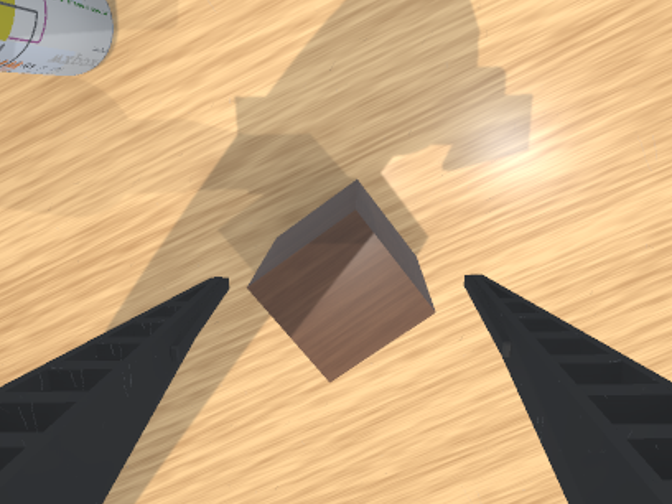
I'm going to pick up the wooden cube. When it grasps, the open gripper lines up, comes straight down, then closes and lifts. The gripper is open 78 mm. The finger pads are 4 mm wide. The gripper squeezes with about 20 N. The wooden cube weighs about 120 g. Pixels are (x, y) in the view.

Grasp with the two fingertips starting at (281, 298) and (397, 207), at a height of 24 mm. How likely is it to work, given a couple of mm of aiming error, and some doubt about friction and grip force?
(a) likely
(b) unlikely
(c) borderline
a
